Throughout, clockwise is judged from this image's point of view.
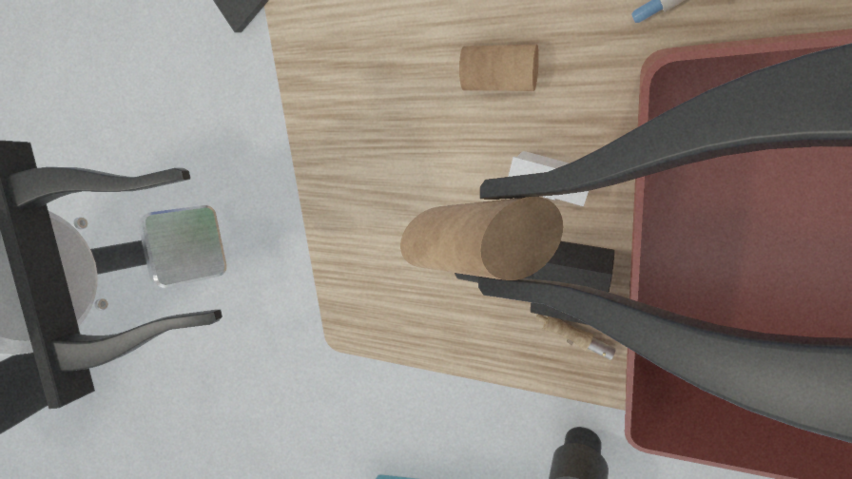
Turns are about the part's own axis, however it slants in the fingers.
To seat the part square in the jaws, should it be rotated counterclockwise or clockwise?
Clockwise
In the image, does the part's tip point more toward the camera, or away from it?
Away
